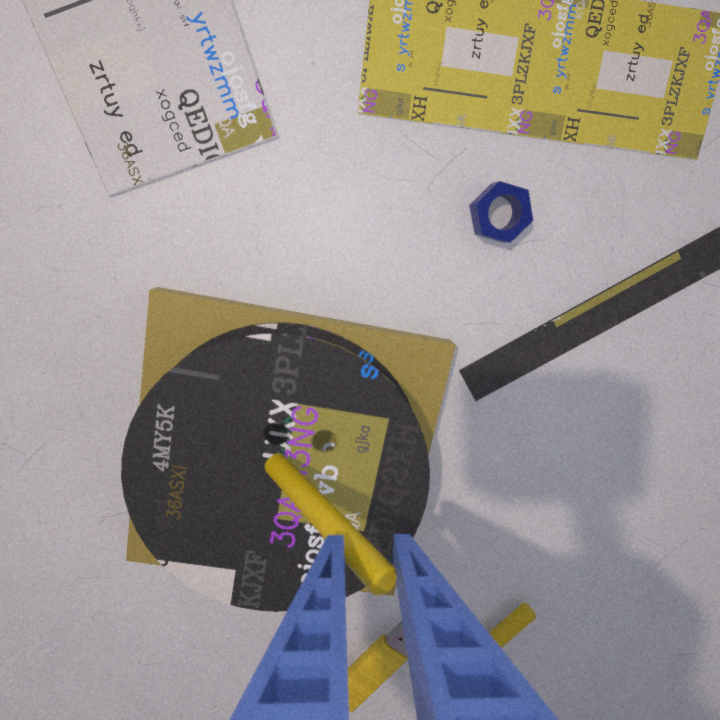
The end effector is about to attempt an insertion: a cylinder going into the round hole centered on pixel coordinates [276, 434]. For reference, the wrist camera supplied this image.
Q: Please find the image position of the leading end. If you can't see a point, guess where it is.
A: [274, 463]
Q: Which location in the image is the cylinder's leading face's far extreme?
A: [272, 471]
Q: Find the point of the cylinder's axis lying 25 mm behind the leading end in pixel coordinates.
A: [308, 499]
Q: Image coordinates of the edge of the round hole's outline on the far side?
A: [273, 445]
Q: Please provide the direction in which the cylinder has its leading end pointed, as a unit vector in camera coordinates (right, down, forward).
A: [-0.55, -0.30, 0.78]
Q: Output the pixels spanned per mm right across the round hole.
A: 2.8
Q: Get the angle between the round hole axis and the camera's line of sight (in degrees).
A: 24
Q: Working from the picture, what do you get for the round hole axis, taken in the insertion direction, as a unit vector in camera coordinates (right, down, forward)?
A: [-0.04, -0.26, 0.96]
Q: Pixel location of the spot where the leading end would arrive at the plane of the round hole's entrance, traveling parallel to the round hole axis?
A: [275, 459]
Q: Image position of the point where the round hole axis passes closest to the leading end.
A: [275, 438]
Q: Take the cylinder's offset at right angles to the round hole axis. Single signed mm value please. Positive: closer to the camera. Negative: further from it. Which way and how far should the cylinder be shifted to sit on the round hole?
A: 9.3
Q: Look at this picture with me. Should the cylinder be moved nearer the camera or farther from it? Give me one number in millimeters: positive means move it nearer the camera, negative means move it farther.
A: +9.3 mm
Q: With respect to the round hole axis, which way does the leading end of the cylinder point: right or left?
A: Left
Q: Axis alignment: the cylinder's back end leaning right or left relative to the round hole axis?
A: Right
